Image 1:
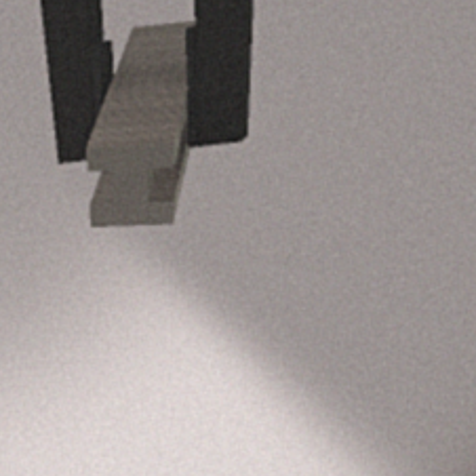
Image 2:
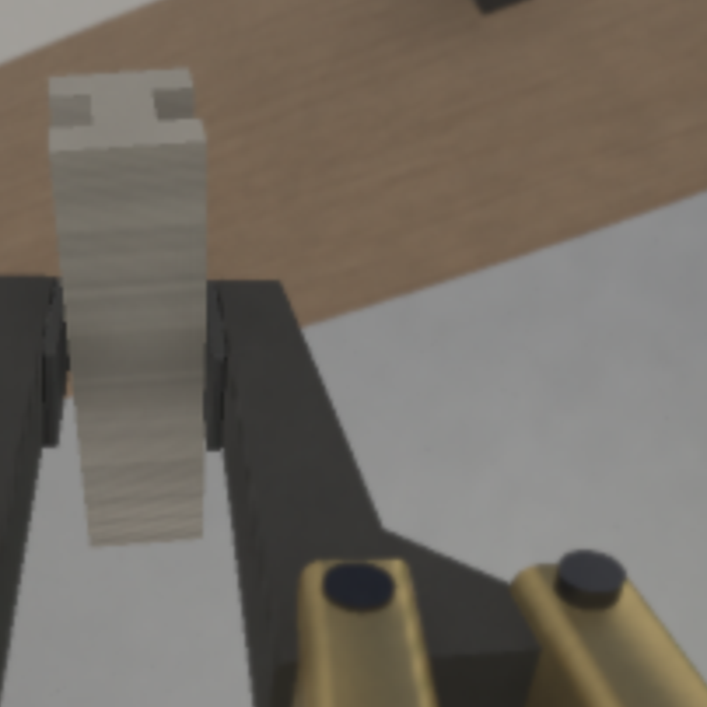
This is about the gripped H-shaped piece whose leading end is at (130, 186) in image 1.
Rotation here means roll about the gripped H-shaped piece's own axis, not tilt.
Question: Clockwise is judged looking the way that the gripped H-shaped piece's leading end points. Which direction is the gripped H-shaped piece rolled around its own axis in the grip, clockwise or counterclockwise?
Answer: Counterclockwise
